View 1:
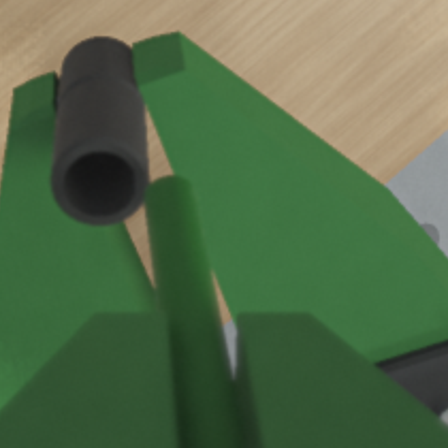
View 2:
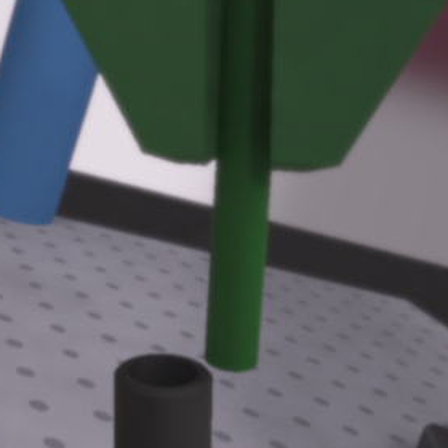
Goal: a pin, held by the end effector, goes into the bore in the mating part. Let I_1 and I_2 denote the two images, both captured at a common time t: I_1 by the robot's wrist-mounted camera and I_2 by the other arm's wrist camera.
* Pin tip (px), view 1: (170,198)
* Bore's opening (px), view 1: (100,184)
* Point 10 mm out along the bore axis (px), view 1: (99,248)
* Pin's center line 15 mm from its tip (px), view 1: (189,314)
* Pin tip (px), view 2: (230,359)
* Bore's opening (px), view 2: (163,371)
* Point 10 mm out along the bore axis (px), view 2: (164,264)
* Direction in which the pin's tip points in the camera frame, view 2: [-0.02, 0.98, 0.22]
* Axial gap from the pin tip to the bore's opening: 2.1 mm
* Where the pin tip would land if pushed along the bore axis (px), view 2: (230,382)
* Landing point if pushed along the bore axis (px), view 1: (168,185)
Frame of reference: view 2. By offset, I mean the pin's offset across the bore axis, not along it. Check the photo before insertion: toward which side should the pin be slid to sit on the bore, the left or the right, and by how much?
The left, 5.9 mm
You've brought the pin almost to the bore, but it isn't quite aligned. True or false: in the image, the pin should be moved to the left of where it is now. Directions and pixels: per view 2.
True
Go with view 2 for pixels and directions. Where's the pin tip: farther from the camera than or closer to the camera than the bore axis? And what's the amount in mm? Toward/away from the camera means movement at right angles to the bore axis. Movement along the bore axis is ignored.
1.6 mm closer
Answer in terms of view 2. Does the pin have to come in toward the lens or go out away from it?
out
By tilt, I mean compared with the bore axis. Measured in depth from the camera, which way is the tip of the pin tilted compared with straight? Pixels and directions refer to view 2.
Away from the camera
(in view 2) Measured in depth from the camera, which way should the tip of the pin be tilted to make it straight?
Toward the camera
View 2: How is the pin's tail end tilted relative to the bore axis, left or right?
Right
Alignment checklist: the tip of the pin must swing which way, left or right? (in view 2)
right
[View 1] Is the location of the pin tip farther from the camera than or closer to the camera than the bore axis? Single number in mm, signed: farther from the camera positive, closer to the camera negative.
0.4
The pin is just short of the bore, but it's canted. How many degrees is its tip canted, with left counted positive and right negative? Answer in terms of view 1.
+3°
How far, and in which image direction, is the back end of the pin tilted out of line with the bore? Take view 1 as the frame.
3° to the right
